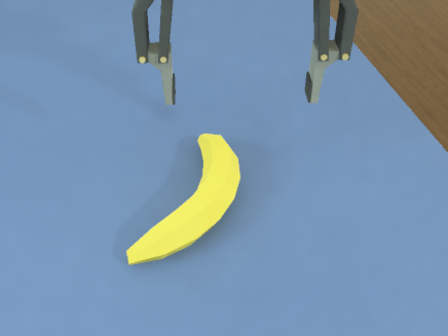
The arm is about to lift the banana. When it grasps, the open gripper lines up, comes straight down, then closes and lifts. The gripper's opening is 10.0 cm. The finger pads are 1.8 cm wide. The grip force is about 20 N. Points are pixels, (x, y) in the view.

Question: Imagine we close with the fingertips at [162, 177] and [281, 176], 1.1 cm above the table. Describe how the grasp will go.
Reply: It's held firmly, and lifts cleanly.
